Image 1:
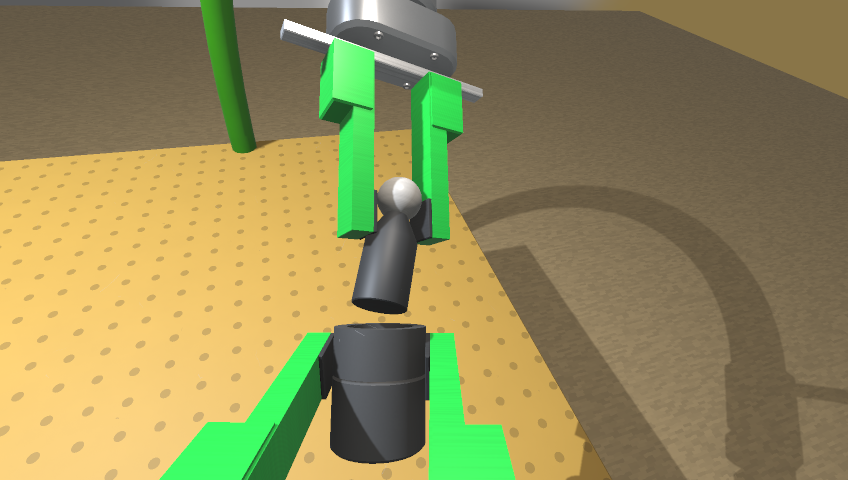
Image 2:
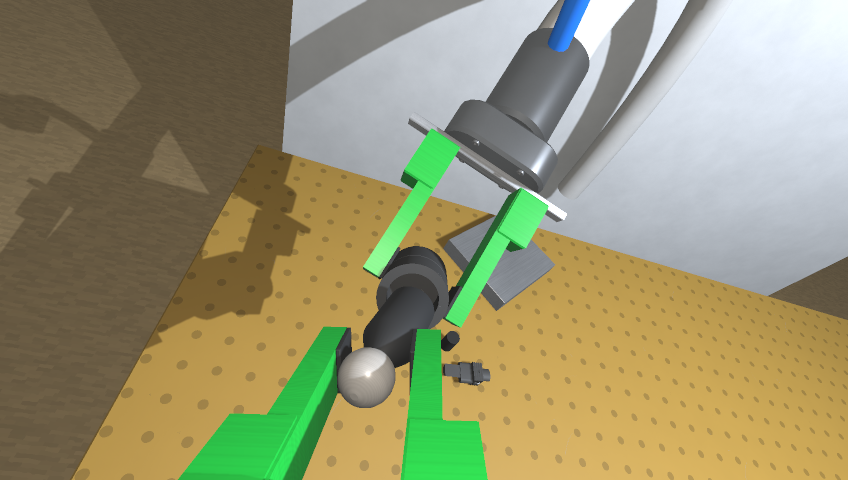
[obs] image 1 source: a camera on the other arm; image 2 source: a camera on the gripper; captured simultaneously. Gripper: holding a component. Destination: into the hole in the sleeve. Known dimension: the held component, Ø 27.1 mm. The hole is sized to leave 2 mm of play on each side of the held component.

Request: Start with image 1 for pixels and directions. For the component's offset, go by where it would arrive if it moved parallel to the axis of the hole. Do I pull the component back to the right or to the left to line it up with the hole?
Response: right

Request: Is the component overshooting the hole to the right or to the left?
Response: left

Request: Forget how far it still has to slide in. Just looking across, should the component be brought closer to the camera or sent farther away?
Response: closer

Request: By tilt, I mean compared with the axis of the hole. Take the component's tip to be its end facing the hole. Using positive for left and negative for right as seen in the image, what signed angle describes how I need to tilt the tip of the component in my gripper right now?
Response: -9°

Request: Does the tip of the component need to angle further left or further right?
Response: Further right

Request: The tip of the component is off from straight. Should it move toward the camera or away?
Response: away

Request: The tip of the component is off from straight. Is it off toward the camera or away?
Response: toward

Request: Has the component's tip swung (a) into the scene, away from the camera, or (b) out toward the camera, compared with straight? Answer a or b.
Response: b
